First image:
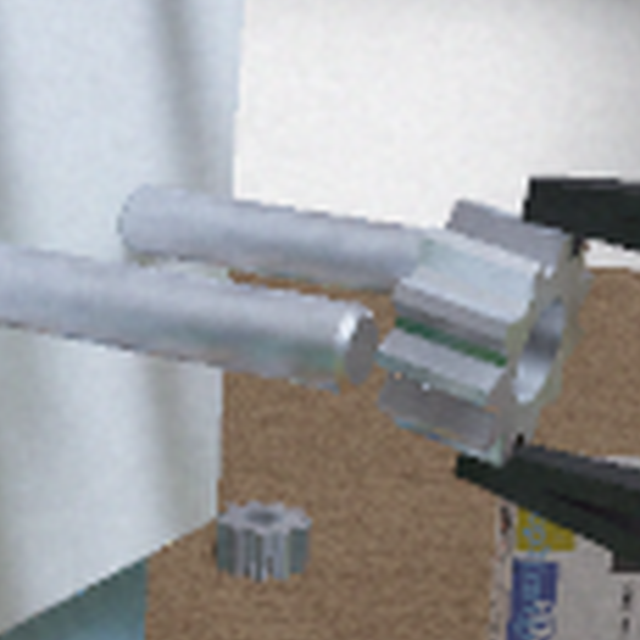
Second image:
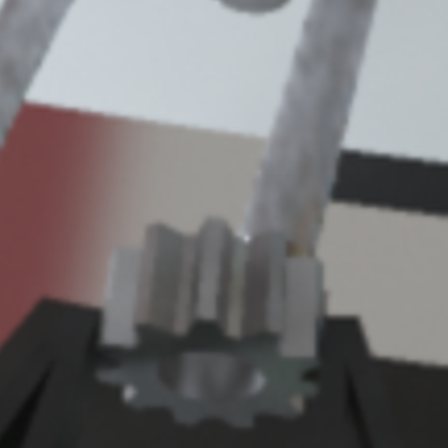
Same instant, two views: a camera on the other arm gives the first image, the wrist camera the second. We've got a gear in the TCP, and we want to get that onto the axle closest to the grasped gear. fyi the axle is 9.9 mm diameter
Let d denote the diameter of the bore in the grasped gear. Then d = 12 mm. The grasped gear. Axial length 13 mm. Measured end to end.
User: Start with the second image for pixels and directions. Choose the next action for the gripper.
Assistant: Swing the gear's back end 10° to the left, pivoting on its leading end. Move the gear 5.6 mm to the right and 3.1 mm away from the viewer. Then push it straight on.
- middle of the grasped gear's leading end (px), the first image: (433, 310)
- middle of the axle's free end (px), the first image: (361, 350)
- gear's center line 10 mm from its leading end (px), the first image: (515, 341)
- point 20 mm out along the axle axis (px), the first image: (530, 382)
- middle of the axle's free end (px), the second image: (271, 264)
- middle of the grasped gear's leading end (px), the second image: (218, 281)
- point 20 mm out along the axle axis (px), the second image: (233, 403)
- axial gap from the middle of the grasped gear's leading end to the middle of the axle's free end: 6.4 mm
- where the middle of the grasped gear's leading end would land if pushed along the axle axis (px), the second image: (231, 239)
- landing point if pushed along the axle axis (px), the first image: (381, 301)
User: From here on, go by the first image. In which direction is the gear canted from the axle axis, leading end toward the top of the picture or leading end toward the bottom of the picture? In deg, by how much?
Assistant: 10° up
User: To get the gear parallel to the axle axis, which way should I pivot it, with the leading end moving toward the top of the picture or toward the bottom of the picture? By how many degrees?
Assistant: 10° down
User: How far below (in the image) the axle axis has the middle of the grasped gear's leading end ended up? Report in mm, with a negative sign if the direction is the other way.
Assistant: -5.7
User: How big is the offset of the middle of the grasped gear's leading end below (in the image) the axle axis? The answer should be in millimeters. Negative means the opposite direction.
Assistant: -5.7
